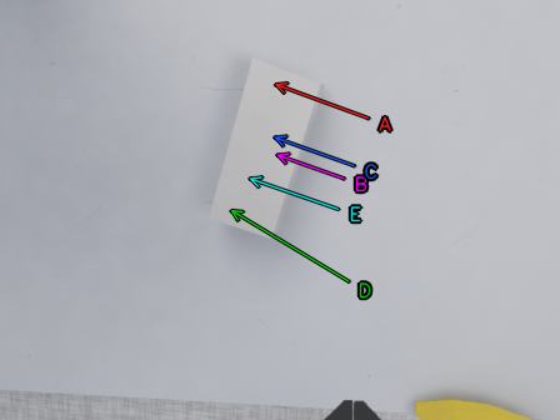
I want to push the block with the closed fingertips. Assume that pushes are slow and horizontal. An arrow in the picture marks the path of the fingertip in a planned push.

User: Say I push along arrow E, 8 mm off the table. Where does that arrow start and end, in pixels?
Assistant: From (338, 209) to (250, 178)

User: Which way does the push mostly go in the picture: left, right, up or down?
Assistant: left

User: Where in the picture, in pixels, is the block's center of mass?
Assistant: (267, 150)

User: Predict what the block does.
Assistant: It slides, and turns clockwise by about 35° (seen from above).
